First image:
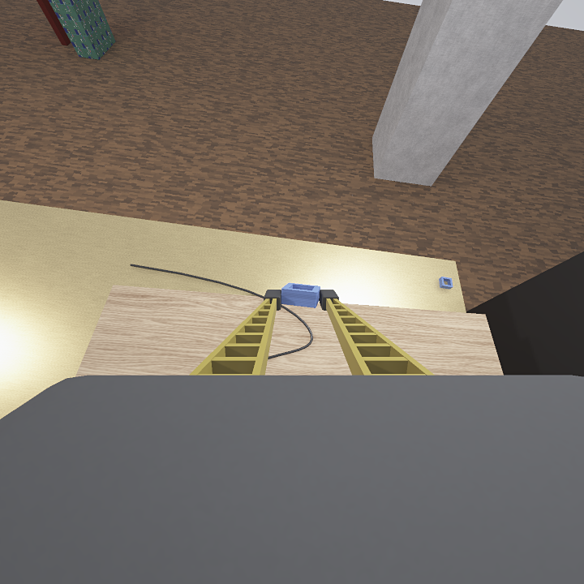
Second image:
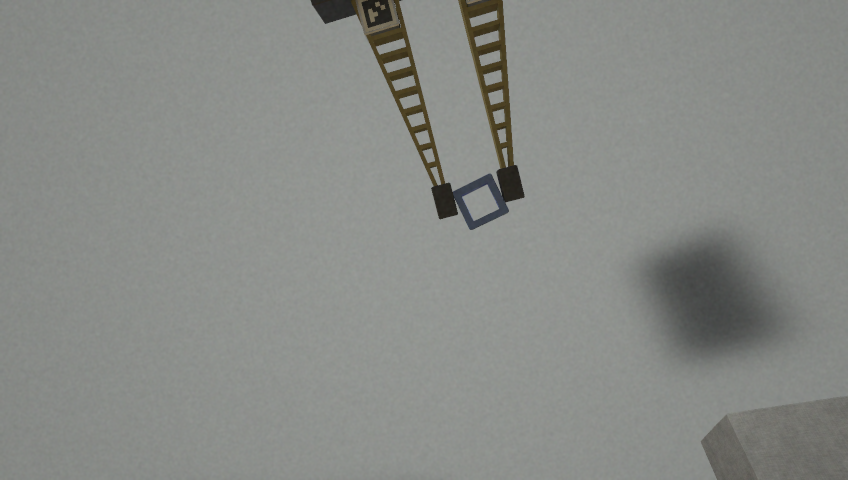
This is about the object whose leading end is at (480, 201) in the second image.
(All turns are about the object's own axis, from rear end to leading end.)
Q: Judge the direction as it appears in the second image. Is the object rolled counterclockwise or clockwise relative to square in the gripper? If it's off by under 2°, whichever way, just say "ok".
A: counterclockwise

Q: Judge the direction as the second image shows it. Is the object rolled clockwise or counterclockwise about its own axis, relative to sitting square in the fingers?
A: counterclockwise

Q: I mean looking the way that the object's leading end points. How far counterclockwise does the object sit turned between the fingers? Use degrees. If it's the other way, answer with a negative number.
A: -11

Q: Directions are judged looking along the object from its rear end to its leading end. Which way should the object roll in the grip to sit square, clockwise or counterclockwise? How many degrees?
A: counterclockwise, 11°
